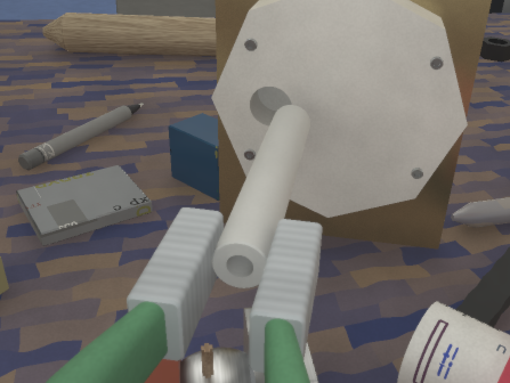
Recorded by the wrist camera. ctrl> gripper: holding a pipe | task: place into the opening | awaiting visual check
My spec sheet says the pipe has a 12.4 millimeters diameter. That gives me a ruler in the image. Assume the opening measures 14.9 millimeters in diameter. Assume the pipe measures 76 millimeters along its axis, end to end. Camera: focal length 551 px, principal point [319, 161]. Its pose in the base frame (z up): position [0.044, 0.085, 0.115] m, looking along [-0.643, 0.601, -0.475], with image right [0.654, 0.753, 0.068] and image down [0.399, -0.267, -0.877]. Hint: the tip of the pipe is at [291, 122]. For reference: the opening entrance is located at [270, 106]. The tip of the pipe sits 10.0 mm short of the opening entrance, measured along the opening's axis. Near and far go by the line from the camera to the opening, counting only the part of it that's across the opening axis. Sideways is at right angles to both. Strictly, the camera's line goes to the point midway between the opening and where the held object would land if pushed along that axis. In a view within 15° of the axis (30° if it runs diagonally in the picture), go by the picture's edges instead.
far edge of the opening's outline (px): [263, 124]
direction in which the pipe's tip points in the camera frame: [0.10, -0.46, 0.88]
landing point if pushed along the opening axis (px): [296, 110]

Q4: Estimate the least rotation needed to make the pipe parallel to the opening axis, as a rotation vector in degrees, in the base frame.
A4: [0, 0, 0]

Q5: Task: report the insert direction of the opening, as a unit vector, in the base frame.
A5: [-0.68, 0.73, 0.00]

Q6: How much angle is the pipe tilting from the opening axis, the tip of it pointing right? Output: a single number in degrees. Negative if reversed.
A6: 0

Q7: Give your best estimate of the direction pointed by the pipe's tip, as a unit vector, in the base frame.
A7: [-0.69, 0.73, -0.01]

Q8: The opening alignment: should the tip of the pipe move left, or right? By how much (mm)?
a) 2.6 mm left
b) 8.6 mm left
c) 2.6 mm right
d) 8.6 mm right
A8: b

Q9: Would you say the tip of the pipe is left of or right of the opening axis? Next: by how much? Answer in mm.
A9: right, 8.6 mm
